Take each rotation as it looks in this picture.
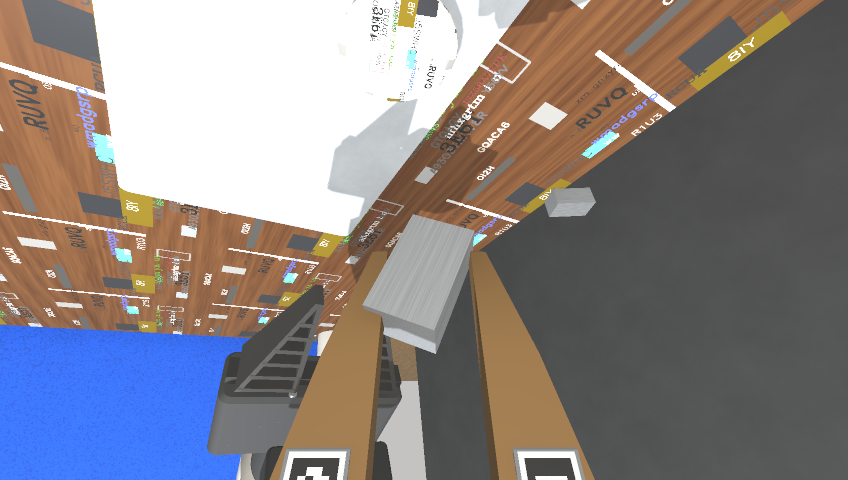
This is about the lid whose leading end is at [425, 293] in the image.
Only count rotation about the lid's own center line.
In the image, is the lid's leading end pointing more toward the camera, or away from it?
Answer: away
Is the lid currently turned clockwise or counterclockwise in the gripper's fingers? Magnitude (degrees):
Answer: 22° clockwise
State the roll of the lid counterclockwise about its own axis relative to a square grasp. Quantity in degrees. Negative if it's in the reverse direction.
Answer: -22
